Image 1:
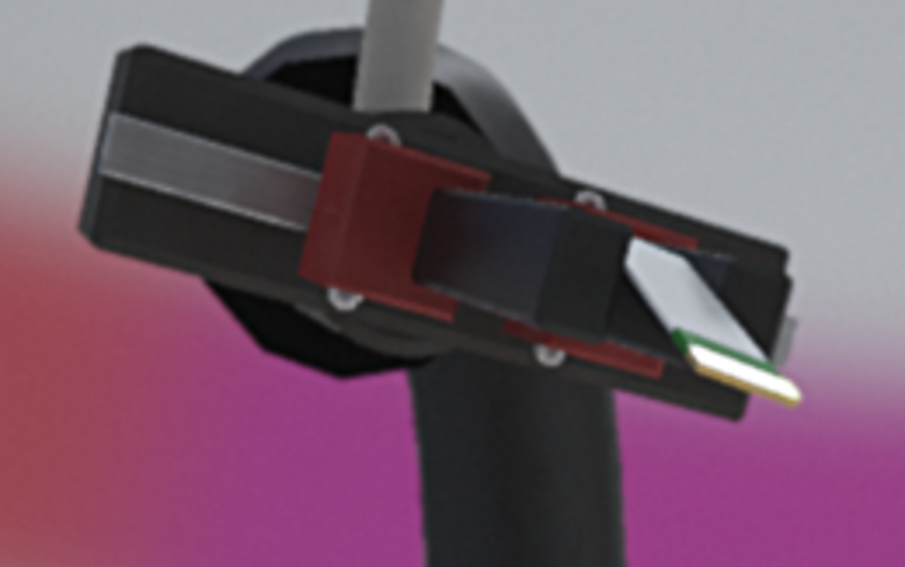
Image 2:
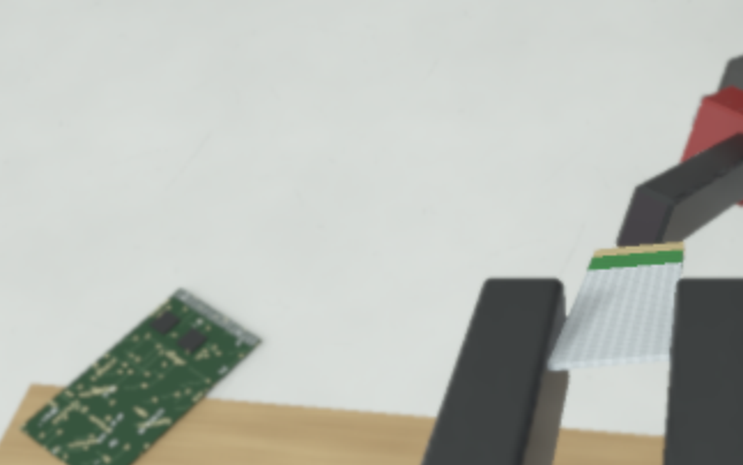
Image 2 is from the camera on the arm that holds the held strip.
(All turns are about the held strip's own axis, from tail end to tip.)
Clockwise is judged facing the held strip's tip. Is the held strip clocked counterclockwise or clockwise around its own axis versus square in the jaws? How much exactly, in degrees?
Clockwise, 5°
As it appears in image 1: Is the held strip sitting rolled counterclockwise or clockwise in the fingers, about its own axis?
Clockwise
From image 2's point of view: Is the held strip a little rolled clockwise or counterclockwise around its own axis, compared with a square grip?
Counterclockwise
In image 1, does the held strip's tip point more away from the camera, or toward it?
Toward
